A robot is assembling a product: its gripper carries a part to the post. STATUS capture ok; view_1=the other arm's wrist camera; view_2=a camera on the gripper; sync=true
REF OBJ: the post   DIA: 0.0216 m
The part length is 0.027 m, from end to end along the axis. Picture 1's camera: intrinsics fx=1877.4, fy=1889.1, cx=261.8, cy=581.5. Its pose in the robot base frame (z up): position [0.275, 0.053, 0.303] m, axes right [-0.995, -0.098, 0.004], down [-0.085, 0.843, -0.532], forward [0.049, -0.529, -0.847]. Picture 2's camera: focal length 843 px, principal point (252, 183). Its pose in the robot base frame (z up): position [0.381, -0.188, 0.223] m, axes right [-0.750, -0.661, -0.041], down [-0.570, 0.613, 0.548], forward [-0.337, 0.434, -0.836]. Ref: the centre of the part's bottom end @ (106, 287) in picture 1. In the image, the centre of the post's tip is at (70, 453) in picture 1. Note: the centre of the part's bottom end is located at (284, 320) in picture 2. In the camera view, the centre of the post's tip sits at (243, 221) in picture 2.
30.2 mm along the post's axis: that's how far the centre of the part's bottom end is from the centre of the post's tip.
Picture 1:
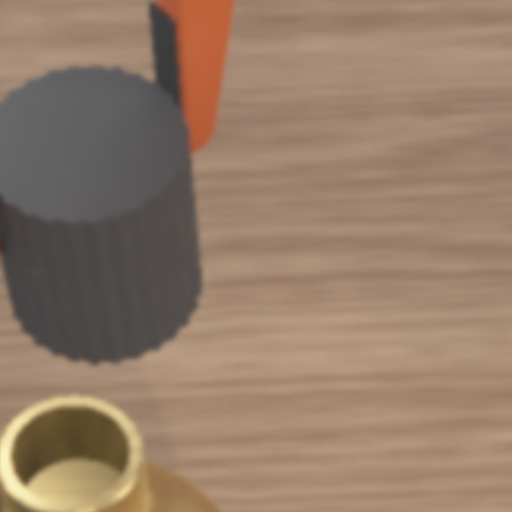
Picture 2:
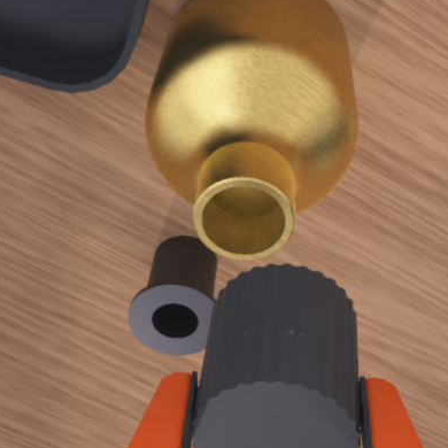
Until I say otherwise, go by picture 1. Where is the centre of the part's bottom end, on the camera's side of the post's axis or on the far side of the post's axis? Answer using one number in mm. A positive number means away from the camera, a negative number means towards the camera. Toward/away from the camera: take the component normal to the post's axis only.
+4
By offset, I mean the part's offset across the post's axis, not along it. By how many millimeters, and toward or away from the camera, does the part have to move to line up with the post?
4 mm toward the camera.
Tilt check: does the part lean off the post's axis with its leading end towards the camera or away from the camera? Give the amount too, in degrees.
Away, 1 degree
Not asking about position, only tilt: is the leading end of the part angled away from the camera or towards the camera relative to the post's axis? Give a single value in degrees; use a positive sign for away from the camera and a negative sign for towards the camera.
+1
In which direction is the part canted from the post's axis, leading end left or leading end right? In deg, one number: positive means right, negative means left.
+2
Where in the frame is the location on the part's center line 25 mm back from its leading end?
(85, 154)
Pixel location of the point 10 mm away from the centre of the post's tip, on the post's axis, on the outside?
(64, 411)
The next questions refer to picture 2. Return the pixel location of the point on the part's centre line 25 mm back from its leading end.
(275, 430)
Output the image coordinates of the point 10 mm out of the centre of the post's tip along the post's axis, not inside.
(240, 250)
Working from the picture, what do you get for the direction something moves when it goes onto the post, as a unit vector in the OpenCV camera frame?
[0.04, -0.55, 0.84]
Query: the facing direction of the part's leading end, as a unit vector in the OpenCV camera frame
[0.08, -0.54, 0.84]
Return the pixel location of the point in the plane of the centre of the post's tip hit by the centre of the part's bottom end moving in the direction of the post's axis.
(285, 221)
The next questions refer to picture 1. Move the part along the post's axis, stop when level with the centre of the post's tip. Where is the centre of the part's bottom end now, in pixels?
(119, 423)
